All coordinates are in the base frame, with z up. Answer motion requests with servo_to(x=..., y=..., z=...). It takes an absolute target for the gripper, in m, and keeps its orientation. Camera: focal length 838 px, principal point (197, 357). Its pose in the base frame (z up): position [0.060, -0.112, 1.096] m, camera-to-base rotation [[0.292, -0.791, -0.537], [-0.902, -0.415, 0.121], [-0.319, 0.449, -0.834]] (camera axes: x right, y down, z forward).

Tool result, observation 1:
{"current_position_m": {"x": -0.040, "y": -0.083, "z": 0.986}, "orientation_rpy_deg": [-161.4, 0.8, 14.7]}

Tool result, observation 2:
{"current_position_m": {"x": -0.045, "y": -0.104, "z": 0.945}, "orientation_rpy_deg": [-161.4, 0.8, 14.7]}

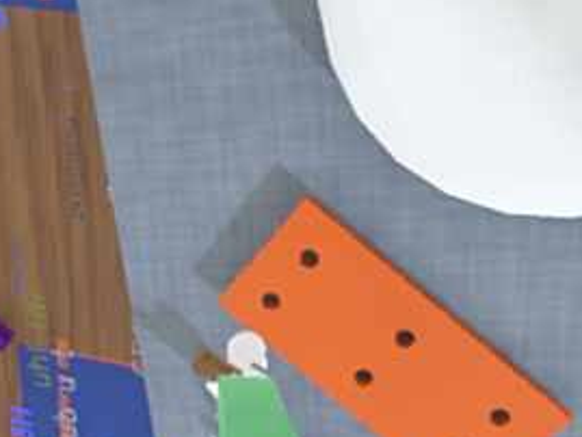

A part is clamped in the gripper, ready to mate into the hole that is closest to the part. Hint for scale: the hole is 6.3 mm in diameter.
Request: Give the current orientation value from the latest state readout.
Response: [-161.4, 0.8, 14.7]
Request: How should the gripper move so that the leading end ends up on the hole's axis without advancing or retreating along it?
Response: servo_to(x=-0.043, y=-0.108, z=0.945)
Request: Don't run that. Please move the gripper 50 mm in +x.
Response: servo_to(x=0.005, y=-0.104, z=0.945)
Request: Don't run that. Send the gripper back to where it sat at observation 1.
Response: servo_to(x=-0.040, y=-0.083, z=0.986)
